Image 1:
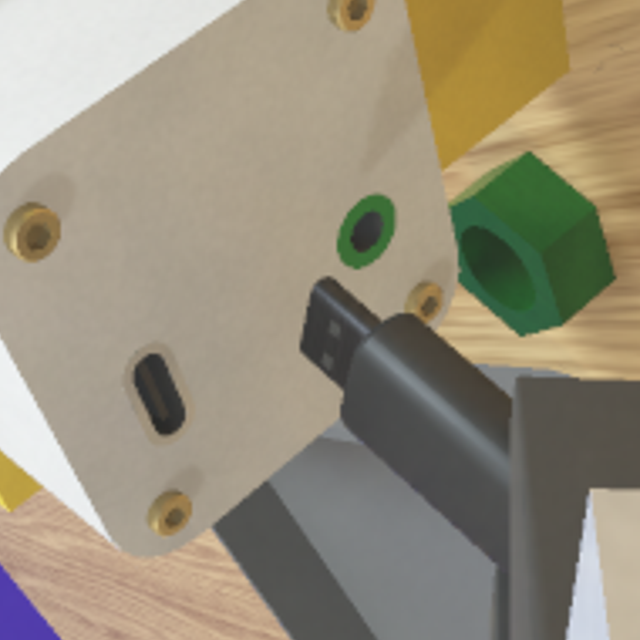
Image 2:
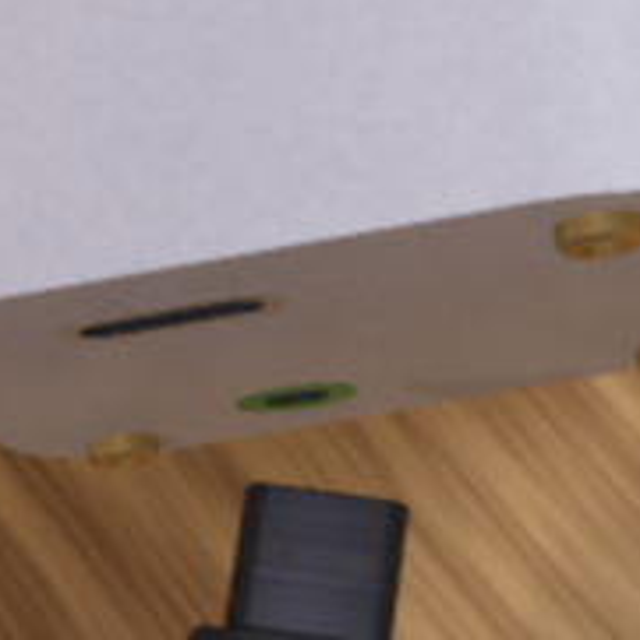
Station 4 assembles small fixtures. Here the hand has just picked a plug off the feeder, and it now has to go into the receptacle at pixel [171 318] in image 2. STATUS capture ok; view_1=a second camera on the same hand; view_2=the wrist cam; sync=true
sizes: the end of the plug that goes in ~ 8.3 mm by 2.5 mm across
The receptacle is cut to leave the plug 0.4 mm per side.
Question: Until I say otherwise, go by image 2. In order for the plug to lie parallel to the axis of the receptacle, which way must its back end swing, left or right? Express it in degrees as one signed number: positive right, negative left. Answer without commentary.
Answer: 15

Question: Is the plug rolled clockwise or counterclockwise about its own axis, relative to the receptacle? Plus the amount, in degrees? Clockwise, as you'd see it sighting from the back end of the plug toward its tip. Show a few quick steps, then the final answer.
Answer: Across its tip, its midline runs from [247, 482] to [409, 504]
Matched to the receptacle, that would run from [250, 485] to [408, 501]
So it's rolled about 16° clockwise
Final answer: clockwise, 16°

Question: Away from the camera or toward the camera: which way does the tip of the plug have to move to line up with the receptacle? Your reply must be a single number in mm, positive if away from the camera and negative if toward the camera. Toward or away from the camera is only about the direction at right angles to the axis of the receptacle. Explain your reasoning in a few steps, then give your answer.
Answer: Image 2: tip at [328, 493], receptacle at [171, 318]
Image 1: tip at [314, 313], receptacle at [159, 395]
Let g be the gap along the axis, d the offset away from image 2's camera, and s the offset to the right in image 2
s ≈ 6.7 mm
In image 2 it looks 9.4 mm out along the axis: 0.97 g + 0.22 d - 0.01 s = 9.4
In image 1 it looks -12.5 mm across the axis (down is positive): -0.82 d - 0.58 s = -12.5
Solving: g = 7.4 mm, d = 10.5 mm
Final answer: -10.5
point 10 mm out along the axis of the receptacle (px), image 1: [237, 452]
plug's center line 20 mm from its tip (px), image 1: [492, 471]
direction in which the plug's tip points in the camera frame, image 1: [-0.71, -0.64, 0.31]
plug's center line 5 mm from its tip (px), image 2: [313, 597]
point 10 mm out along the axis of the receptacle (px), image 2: [188, 538]
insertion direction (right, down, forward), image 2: [-0.14, -0.90, 0.42]
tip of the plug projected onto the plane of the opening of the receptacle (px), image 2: [313, 349]
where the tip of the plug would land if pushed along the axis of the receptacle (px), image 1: [256, 276]
